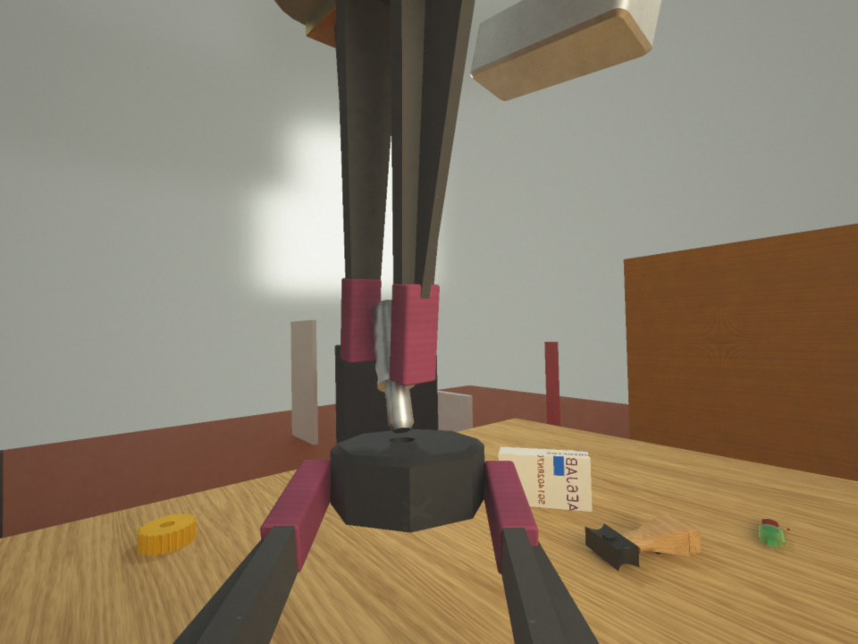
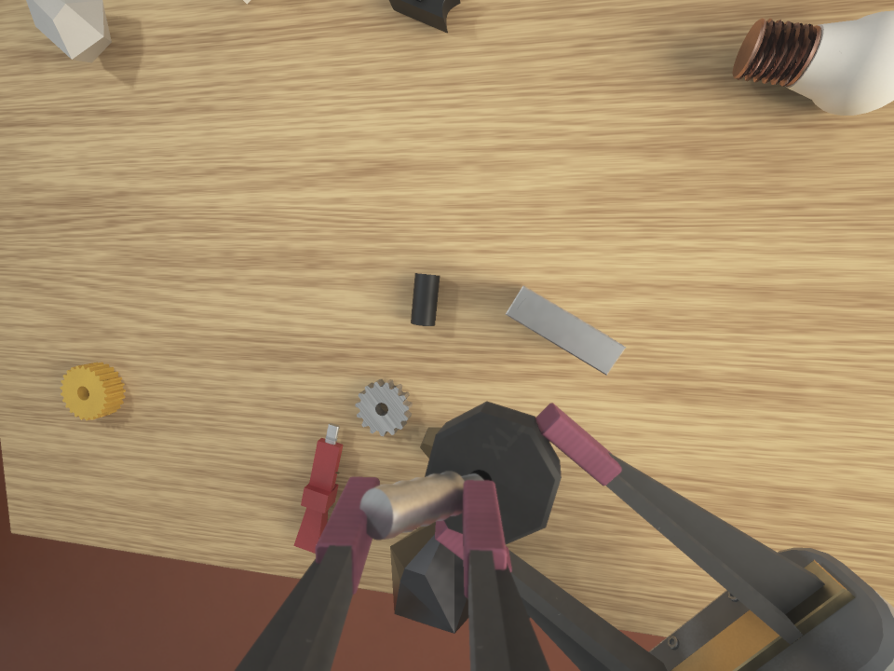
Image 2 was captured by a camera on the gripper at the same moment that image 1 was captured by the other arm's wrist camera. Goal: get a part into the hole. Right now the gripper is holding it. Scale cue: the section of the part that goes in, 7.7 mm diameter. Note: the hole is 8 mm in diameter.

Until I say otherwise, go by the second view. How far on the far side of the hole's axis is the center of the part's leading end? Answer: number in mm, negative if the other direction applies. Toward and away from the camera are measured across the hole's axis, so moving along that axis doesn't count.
0

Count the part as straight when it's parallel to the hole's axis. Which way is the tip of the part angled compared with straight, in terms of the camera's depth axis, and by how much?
Away from the camera, 3°
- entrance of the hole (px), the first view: (402, 439)
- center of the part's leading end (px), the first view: (401, 430)
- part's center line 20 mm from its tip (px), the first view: (395, 370)
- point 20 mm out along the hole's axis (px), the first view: (401, 373)
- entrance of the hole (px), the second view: (480, 481)
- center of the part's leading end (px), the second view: (478, 485)
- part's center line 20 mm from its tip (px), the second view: (439, 496)
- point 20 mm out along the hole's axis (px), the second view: (469, 511)
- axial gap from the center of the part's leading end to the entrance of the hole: 3 mm
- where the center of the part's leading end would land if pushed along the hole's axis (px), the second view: (479, 481)
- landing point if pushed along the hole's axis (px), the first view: (402, 439)

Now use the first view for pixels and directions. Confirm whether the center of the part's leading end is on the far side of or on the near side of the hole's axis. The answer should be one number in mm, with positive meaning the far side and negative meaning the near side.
0

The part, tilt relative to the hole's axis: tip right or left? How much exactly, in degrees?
6° right

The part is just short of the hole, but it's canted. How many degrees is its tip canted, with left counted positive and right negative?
-6°
